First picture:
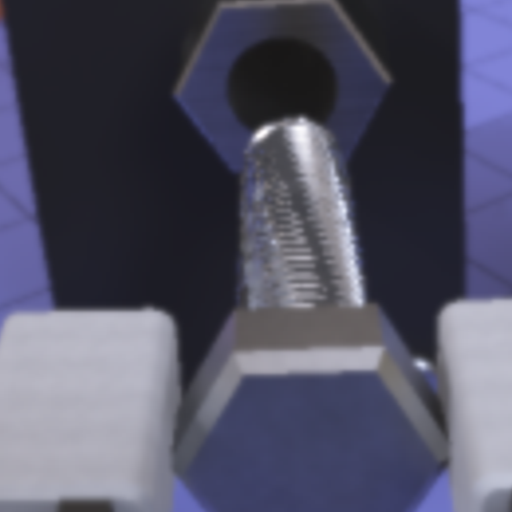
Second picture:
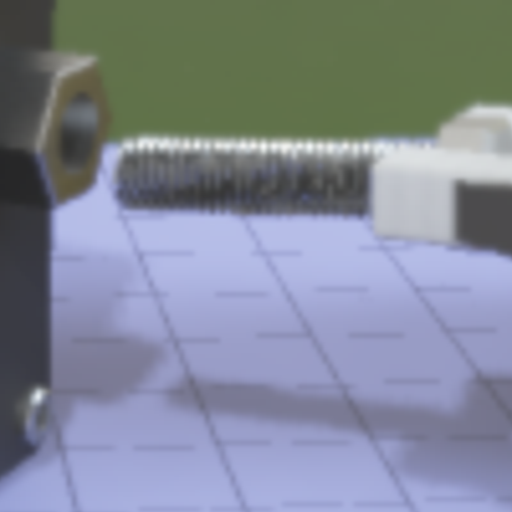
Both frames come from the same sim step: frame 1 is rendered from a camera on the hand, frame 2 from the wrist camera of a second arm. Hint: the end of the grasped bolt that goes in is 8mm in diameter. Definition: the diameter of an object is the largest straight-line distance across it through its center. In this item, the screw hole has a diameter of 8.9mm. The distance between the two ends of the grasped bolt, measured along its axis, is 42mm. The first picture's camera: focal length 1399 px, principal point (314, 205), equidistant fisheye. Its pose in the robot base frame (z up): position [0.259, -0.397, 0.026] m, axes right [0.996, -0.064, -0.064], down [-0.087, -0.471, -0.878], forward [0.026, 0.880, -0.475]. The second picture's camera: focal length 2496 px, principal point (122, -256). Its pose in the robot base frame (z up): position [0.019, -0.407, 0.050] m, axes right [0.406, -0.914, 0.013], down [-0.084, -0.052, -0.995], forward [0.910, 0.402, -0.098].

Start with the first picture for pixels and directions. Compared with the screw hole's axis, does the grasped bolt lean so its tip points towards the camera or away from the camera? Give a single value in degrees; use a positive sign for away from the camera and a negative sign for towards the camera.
6
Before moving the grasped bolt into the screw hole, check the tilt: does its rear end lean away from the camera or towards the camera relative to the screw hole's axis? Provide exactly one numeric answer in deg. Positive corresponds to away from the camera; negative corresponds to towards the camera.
-6
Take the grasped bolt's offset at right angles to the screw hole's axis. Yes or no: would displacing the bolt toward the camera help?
Yes
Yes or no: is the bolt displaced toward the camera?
No
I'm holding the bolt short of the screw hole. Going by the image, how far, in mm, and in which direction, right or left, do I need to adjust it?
1 mm, left
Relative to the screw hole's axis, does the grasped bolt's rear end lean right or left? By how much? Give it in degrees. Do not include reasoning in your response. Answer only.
1° right
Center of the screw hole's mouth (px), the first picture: (282, 89)
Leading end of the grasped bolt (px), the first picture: (293, 166)
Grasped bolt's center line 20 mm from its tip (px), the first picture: (300, 277)
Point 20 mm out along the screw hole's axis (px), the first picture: (278, 210)
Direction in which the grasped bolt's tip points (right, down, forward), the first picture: [-0.03, -0.38, 0.93]
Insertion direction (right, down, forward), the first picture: [-0.01, -0.48, 0.88]
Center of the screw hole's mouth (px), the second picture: (77, 133)
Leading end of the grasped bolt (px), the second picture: (128, 174)
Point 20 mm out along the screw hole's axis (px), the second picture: (246, 157)
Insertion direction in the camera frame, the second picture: [-0.89, -0.06, 0.45]
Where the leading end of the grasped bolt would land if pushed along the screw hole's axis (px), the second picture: (80, 167)
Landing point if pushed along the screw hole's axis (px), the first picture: (294, 133)
